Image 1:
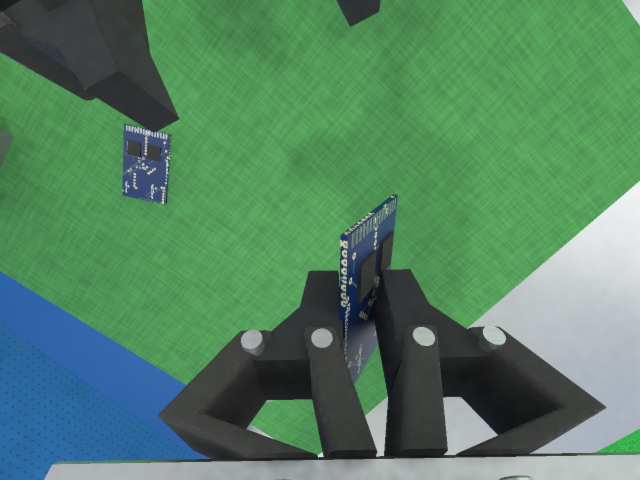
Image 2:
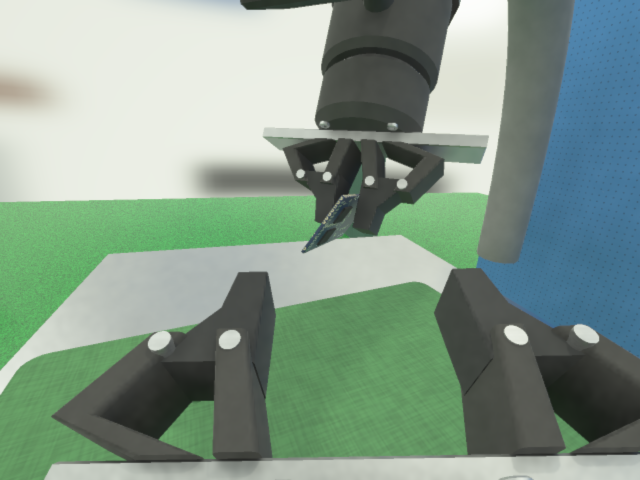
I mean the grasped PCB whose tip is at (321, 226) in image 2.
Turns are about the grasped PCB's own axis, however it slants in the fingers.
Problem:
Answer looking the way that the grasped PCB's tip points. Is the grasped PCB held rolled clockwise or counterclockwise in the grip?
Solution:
counterclockwise
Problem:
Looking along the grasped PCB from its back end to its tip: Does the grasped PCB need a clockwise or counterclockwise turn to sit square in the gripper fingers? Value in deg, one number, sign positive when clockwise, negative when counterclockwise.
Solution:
+31.5
